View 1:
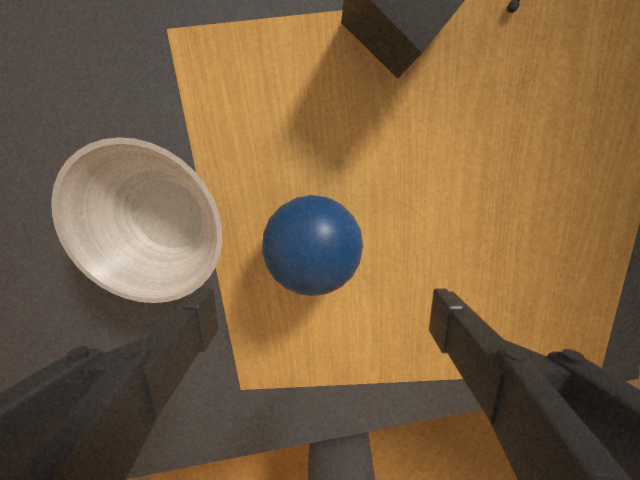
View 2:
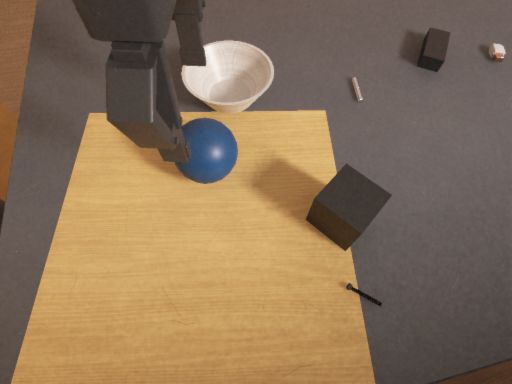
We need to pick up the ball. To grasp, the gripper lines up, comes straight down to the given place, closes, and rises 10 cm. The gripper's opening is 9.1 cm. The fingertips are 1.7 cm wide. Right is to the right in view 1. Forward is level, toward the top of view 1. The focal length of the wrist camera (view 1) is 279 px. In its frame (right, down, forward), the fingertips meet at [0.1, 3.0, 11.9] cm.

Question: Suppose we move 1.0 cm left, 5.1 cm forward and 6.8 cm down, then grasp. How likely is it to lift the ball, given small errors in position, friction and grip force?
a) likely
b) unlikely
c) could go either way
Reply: b

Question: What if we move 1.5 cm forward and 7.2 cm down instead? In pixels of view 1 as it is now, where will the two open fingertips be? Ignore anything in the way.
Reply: [254, 230] and [393, 230]

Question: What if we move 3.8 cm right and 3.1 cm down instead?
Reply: [308, 279] and [482, 279]

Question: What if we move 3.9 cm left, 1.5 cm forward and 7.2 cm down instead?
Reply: [196, 230] and [333, 230]

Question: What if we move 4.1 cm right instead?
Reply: [312, 310] and [529, 310]

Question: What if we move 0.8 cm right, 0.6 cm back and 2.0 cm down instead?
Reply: [247, 298] and [430, 299]

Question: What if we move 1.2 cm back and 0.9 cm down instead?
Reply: [226, 321] and [420, 322]

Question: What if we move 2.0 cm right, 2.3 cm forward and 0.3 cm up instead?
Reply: [257, 262] and [491, 262]

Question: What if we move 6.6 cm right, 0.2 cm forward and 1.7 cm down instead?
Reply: [365, 288] and [558, 288]
